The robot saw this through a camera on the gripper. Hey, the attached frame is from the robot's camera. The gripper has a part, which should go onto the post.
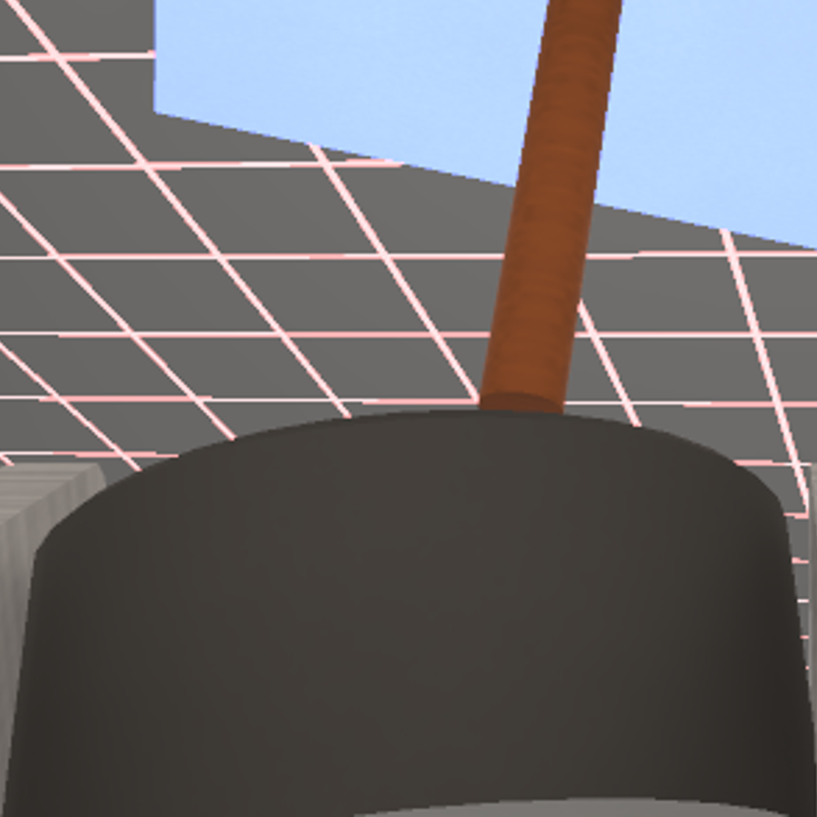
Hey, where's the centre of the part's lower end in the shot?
(425, 556)
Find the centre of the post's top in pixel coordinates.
(520, 409)
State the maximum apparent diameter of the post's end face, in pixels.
87 px
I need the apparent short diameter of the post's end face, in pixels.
34 px
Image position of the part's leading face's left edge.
(37, 575)
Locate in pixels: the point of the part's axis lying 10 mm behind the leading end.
(426, 723)
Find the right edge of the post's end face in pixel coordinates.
(563, 415)
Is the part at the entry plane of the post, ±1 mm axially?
No
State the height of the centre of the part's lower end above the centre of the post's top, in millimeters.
15.7 mm
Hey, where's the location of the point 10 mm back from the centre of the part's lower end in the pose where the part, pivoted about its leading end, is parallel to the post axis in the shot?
(394, 723)
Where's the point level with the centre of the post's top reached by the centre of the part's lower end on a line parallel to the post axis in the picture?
(467, 326)
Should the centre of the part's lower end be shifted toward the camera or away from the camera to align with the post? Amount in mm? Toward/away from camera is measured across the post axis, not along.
Away, 12.7 mm
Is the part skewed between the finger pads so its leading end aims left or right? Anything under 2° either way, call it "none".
Left
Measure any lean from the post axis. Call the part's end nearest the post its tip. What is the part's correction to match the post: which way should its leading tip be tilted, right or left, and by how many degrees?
Right, 11 degrees
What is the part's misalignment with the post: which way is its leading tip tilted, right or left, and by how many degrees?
Left, 11 degrees
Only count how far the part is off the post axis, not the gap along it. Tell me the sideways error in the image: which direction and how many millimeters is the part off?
Left, 4.6 mm
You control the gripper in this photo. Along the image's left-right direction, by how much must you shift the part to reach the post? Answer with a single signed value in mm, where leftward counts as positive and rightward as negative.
-4.6 mm
